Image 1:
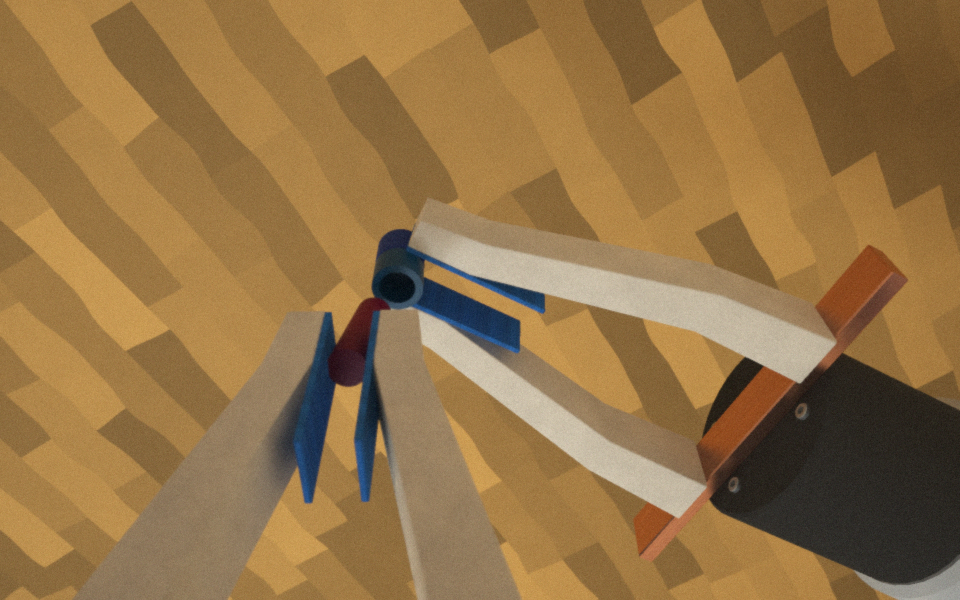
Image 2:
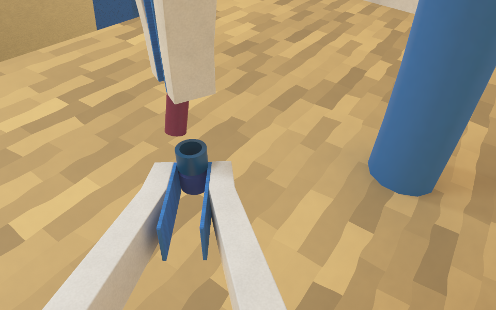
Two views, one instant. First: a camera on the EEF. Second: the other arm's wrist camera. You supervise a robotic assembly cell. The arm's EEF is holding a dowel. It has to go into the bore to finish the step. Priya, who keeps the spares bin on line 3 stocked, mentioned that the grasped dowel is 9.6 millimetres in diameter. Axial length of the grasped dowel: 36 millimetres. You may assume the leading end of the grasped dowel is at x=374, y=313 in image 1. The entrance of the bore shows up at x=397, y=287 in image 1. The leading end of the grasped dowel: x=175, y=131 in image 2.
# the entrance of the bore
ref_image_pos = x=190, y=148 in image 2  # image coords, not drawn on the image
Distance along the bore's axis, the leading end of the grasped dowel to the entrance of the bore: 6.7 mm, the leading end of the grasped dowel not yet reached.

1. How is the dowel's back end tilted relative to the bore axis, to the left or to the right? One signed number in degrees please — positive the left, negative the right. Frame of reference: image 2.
-11.3

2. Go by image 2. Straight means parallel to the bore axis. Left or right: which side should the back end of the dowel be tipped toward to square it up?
Left

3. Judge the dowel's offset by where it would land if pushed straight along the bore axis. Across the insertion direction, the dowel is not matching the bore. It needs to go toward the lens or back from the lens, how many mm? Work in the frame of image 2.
Toward the lens, 4.8 mm.

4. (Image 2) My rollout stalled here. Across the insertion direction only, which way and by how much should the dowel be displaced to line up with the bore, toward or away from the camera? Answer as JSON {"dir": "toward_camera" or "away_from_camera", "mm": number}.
{"dir": "toward_camera", "mm": 4.8}

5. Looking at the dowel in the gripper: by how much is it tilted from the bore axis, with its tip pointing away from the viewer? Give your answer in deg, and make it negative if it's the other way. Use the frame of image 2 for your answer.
-7.7

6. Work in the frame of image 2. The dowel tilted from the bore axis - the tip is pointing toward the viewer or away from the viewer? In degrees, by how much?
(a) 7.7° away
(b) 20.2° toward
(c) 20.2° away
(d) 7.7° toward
d
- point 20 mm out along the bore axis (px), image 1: x=392, y=328
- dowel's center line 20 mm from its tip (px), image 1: x=360, y=341
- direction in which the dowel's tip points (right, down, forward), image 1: [0.05, -0.33, 0.94]
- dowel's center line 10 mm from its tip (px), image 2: x=177, y=110
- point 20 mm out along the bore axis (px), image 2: x=185, y=110
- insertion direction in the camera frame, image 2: [0.01, 0.78, 0.62]
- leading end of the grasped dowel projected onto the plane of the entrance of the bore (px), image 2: x=177, y=143
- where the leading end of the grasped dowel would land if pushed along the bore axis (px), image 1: x=376, y=300

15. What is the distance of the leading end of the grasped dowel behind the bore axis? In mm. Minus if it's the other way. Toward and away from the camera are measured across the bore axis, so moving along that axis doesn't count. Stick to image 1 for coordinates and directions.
5.2

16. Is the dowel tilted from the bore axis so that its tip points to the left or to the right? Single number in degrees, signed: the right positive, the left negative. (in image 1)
6.7

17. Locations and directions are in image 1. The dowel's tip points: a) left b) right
b
